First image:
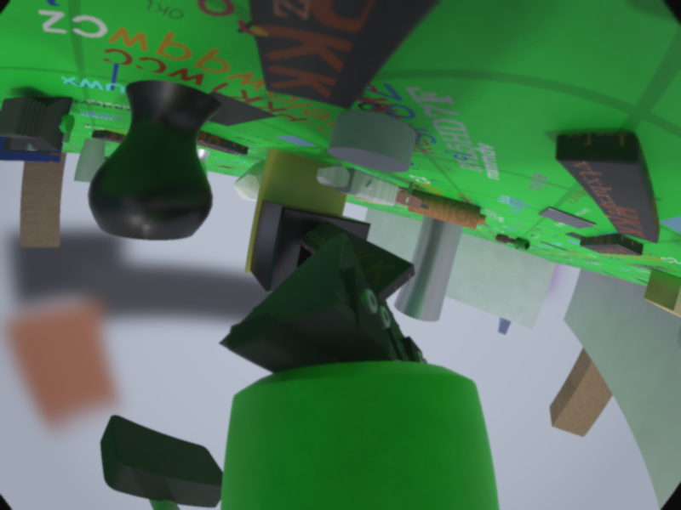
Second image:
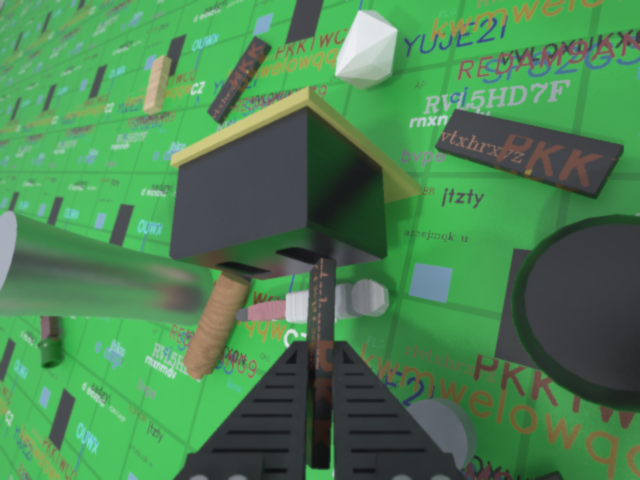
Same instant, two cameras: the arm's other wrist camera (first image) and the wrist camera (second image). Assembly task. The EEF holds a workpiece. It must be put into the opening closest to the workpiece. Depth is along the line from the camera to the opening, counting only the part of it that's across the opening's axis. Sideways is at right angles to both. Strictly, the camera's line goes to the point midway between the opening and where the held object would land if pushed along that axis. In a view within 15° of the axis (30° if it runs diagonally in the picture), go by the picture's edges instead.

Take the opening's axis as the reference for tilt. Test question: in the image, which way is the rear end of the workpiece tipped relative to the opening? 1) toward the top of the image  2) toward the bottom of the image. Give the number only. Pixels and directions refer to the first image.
2

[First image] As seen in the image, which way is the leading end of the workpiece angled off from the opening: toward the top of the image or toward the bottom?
top

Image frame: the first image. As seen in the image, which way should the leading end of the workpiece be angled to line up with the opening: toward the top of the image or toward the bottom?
bottom

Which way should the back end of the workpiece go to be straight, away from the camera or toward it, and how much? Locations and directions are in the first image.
Toward the camera, 2 degrees.

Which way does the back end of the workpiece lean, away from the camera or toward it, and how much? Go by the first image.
Away from the camera, 2 degrees.

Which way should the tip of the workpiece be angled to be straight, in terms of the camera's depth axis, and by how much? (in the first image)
Away from the camera, 2°

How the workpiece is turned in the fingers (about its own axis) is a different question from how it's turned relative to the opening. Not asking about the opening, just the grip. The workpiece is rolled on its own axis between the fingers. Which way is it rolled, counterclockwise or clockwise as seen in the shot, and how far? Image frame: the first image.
Clockwise, 13°

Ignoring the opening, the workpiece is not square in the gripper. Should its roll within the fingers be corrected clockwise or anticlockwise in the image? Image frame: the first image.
Anticlockwise

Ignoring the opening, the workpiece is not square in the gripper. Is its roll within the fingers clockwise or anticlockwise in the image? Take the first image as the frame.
Clockwise

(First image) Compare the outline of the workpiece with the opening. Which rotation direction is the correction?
Counterclockwise

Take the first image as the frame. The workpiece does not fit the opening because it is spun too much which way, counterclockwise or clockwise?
clockwise

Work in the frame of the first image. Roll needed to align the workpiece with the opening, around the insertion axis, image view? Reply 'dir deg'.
ccw 49

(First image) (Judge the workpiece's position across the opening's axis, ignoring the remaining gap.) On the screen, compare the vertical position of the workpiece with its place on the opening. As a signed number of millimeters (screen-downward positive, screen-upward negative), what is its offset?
-9.8 mm

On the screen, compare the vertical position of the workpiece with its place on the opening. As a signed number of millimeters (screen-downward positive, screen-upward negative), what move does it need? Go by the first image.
+9.8 mm
